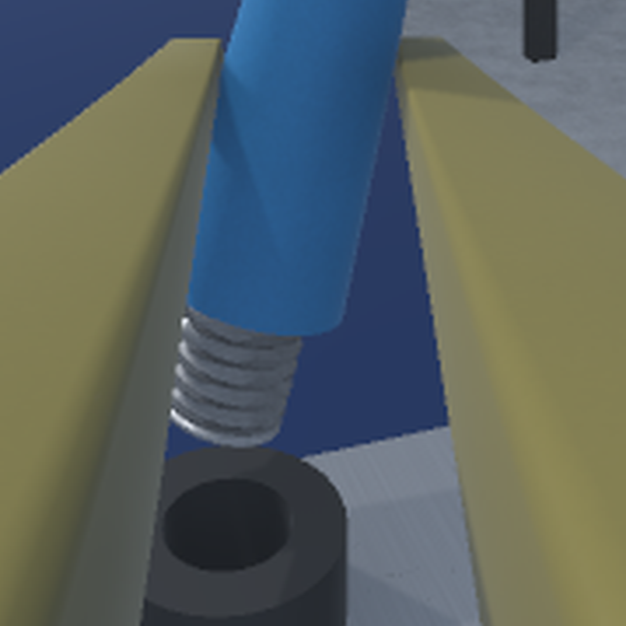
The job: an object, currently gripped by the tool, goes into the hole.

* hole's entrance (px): (227, 522)
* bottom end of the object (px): (219, 414)
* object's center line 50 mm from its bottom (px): (319, 27)
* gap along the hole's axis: 14.0 mm
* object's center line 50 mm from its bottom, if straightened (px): (212, 29)
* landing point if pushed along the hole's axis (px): (221, 514)
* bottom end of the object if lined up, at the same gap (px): (225, 421)

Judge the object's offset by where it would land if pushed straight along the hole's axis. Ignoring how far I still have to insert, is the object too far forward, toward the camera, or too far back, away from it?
It's too far back.

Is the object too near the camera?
No

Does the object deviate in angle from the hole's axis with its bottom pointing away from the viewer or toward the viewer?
toward

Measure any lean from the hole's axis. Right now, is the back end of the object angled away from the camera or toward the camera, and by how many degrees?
Away from the camera, 7 degrees

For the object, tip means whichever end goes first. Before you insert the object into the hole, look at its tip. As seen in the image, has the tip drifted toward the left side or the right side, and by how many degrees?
The left side, 15 degrees

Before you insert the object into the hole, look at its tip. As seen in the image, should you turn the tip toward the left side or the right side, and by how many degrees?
The right side, 15 degrees
